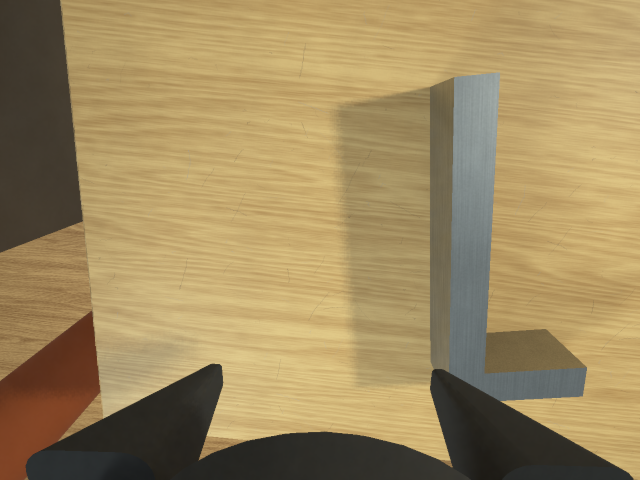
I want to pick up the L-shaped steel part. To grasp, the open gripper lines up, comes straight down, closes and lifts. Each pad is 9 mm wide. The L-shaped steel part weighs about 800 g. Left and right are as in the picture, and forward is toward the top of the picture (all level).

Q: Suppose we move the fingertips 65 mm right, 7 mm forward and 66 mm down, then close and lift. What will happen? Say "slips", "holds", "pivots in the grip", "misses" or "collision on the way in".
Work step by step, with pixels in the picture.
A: Open fingertips: (390, 276) and (530, 278)
Their height above the table: 11 mm
Way in: clear.
The fingers overlap it by 22 mm from their tips.
Width at the pads: 17 mm
Once gripped, the pads press on it about 5° from head-on.
Weight: about 800 g
Center of mass: (472, 279), 7 mm horizontally from the middle of where it's gripped
The pads can hold that.
Answer: holds

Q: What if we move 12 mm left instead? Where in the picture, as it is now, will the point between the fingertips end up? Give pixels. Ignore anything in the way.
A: (288, 376)

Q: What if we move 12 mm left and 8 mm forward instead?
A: (287, 356)

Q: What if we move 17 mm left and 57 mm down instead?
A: (291, 297)

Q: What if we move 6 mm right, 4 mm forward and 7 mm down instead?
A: (342, 355)
